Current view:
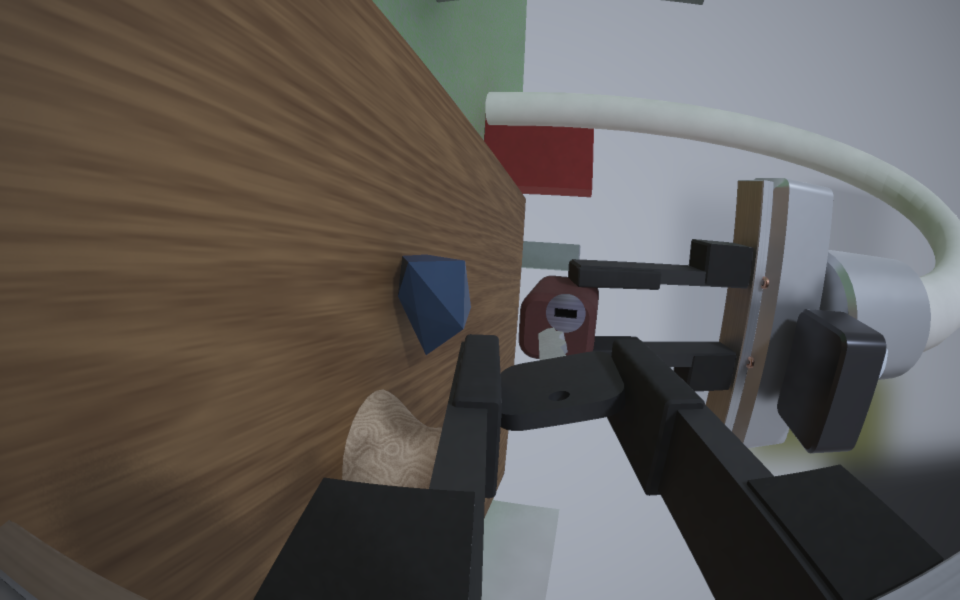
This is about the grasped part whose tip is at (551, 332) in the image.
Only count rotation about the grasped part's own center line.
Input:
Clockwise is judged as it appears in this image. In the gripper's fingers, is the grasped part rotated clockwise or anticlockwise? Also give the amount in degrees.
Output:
14° anticlockwise
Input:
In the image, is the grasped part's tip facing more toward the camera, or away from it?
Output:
Away
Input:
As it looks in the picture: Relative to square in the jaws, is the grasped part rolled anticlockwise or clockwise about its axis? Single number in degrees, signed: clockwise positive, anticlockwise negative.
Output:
-14
